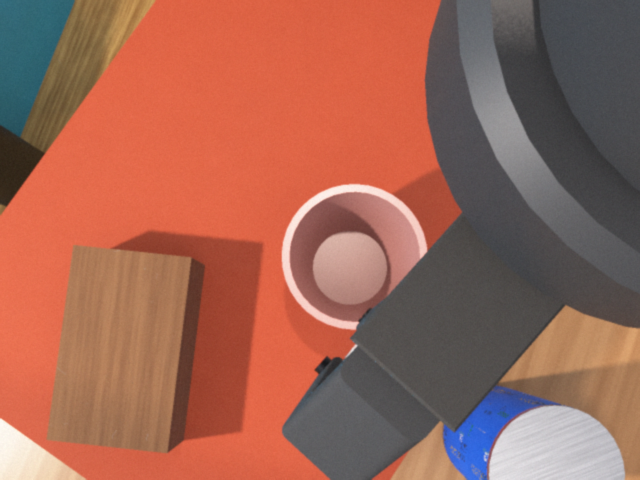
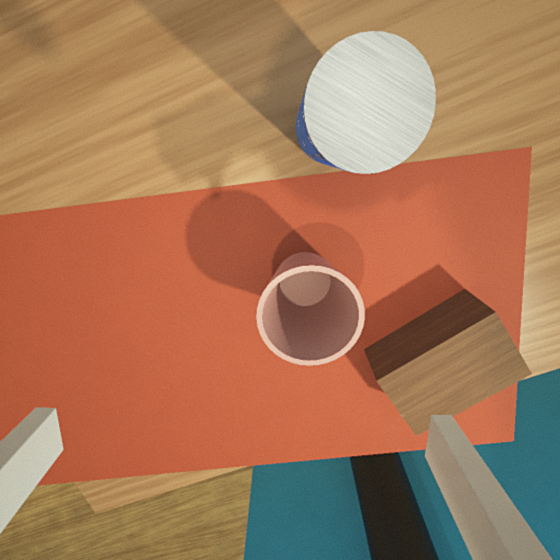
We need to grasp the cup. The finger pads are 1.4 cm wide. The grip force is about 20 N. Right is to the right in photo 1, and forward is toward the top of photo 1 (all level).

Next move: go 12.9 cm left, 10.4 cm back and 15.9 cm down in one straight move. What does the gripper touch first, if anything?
Nothing
